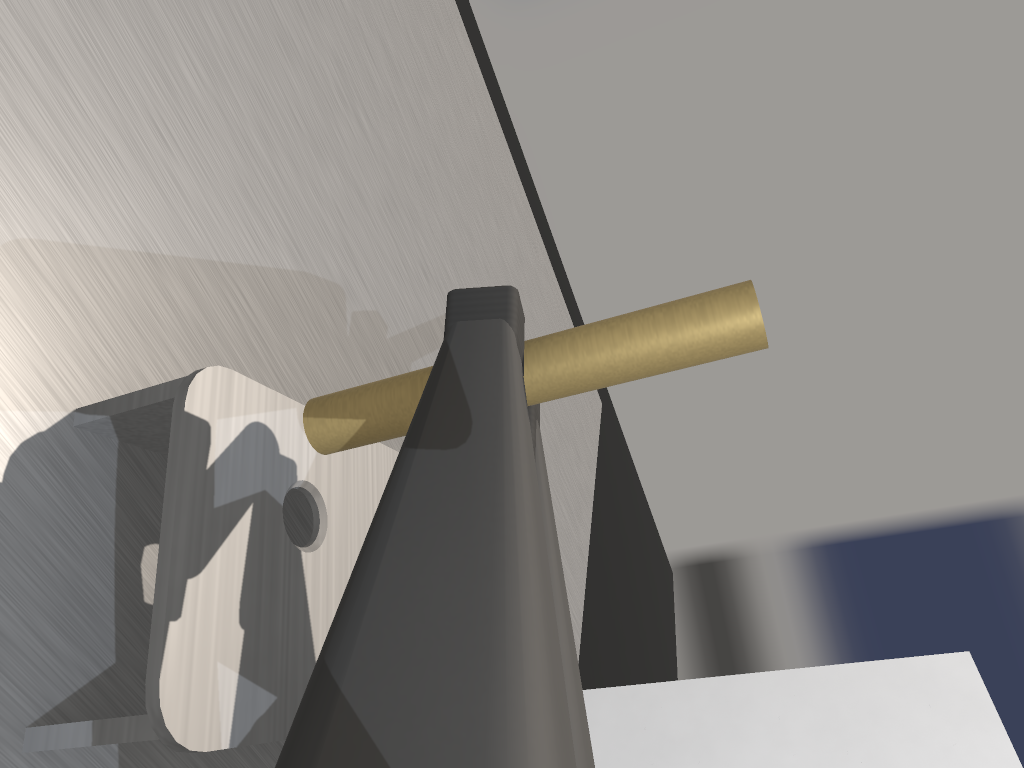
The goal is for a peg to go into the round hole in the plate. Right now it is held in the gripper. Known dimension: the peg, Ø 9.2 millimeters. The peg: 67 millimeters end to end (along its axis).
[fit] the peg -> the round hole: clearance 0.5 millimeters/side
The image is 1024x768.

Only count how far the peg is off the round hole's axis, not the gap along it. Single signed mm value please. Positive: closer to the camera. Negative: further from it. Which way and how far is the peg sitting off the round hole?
5.2
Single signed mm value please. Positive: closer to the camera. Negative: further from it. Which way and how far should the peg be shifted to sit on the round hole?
-5.2
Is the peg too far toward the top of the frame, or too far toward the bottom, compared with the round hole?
Too far toward the top
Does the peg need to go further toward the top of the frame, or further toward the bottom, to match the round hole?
Further toward the bottom
